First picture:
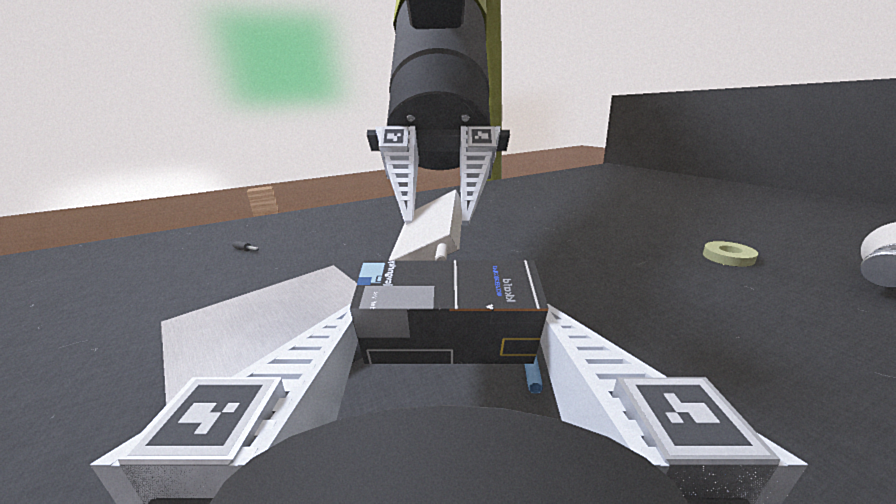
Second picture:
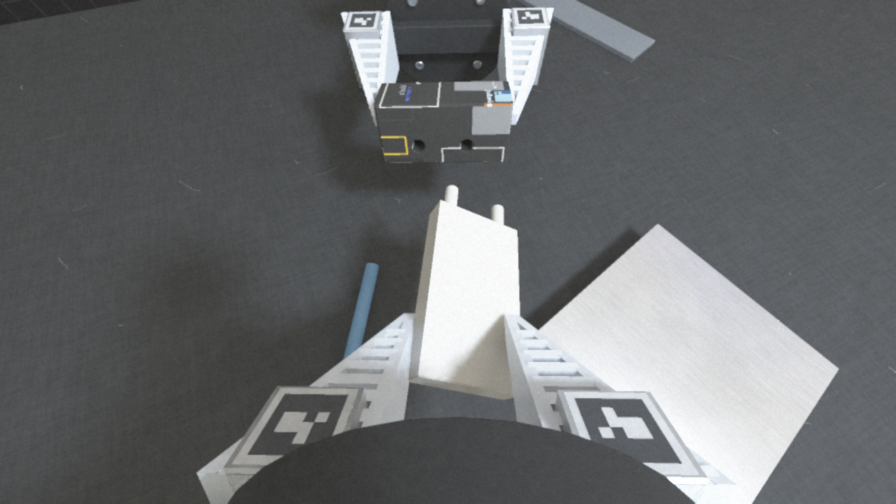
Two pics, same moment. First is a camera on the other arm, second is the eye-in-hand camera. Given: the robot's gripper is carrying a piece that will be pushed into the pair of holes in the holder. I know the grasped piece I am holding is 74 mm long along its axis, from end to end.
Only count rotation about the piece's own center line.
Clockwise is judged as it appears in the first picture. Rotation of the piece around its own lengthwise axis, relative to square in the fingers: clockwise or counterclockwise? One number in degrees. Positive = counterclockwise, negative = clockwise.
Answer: 28.5

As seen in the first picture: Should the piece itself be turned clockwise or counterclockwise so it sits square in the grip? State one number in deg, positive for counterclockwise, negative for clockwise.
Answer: -28.5

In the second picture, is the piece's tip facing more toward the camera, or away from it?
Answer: Away

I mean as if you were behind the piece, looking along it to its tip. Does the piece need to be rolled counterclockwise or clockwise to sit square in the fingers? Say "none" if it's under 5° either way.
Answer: Counterclockwise
